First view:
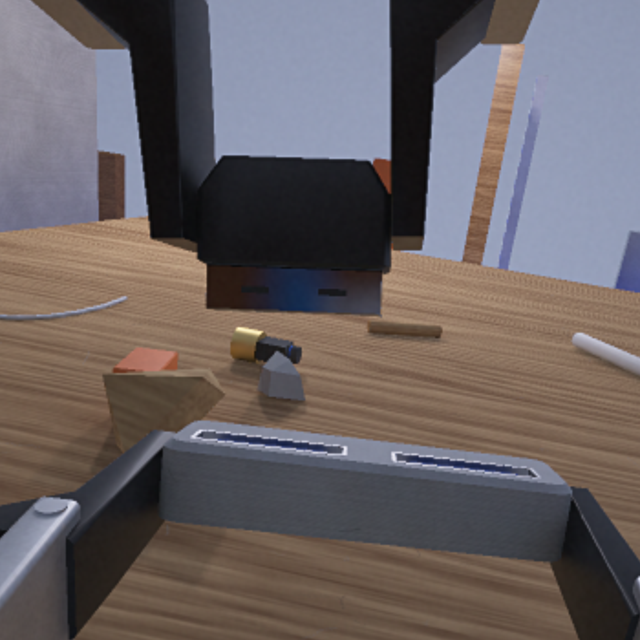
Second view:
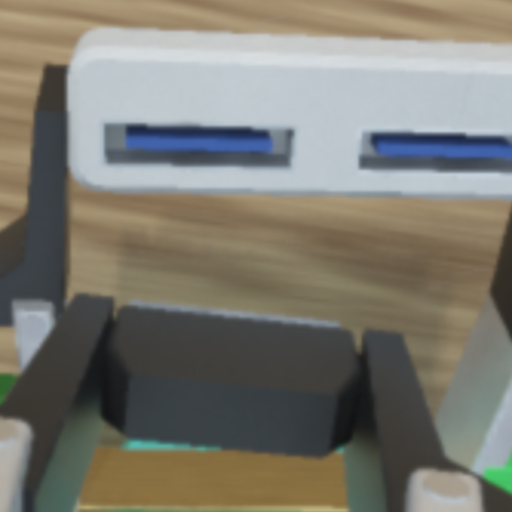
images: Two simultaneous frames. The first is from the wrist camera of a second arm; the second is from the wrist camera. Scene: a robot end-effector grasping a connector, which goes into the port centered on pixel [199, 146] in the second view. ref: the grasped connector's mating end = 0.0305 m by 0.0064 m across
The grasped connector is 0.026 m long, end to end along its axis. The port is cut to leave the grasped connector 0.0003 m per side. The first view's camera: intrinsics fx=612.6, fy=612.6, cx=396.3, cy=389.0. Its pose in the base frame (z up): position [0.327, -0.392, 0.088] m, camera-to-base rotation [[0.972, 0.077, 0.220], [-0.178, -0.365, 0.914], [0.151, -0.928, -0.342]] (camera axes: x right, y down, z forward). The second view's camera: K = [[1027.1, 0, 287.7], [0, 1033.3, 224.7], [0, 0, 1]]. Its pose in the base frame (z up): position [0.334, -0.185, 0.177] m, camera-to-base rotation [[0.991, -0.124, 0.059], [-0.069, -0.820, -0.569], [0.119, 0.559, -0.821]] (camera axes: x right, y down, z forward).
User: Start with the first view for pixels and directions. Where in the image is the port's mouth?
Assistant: (271, 442)
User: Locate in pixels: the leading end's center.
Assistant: (296, 313)
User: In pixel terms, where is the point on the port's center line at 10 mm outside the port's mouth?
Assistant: (276, 397)
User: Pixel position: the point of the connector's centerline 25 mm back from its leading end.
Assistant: (299, 170)
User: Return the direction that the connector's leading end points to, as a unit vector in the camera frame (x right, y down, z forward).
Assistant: [-0.04, 1.00, 0.08]
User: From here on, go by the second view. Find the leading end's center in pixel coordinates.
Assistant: (233, 330)
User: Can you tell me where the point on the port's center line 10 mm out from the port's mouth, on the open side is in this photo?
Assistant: (202, 165)
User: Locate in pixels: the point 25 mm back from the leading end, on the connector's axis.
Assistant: (230, 413)
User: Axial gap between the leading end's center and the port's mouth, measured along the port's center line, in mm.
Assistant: 29 mm
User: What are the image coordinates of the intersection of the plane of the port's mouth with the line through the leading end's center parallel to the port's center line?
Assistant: (221, 252)
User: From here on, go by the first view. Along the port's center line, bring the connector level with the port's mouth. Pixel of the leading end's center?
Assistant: (279, 468)
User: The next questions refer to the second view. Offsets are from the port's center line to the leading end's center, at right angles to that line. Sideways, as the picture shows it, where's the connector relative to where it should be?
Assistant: Too far right
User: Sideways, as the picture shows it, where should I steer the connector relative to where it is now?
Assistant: Further left
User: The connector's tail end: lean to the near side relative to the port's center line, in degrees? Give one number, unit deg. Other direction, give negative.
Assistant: 4
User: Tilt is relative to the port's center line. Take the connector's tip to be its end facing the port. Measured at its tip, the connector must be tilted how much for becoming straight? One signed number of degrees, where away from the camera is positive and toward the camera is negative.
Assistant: -4°
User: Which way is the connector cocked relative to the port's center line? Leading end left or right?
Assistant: Right
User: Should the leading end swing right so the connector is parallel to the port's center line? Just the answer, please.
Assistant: No
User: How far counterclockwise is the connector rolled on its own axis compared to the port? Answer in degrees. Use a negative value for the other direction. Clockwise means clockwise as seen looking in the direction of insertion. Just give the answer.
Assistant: -4
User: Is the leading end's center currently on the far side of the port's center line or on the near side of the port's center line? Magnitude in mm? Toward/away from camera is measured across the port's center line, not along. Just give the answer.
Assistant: Far side, 20 mm
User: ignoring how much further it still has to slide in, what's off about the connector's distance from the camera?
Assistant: it's too far
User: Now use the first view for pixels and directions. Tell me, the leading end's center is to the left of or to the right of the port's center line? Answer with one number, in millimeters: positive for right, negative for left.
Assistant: 2
